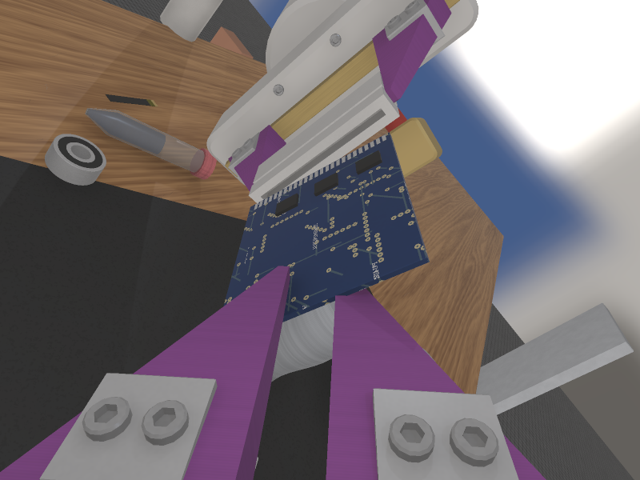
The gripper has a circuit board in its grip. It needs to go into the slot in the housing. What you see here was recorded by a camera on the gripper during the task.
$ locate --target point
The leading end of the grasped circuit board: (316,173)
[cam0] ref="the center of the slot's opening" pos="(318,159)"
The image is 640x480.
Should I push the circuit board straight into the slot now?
Not yet. Tilt the circuit board's back end 2° to the left and 2° away from the viewer, pivoting on its leading end. Twist it 9° anticlockwise, as seen from its back end. Then push it straight in.
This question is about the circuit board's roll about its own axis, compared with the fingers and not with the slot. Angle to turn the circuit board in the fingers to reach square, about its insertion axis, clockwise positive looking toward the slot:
+31°
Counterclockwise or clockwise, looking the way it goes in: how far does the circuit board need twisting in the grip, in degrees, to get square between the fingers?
clockwise, 31 degrees
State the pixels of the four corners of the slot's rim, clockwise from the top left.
(260,196), (380,108), (385,114), (265,201)
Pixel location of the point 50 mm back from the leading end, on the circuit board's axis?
(312,277)
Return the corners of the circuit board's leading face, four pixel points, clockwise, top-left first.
(252,205), (387,132), (389,137), (254,208)
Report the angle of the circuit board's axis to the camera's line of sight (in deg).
28°
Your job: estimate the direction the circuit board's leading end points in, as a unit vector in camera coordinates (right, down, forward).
[0.01, -0.61, 0.79]
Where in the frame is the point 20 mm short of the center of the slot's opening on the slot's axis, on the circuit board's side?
(314,190)
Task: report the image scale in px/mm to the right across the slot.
2.9
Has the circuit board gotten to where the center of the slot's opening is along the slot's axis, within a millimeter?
no
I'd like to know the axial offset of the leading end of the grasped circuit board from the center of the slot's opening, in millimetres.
9 mm
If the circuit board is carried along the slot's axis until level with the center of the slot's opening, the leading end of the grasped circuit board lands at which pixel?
(318,159)
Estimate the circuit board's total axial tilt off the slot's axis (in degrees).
3°
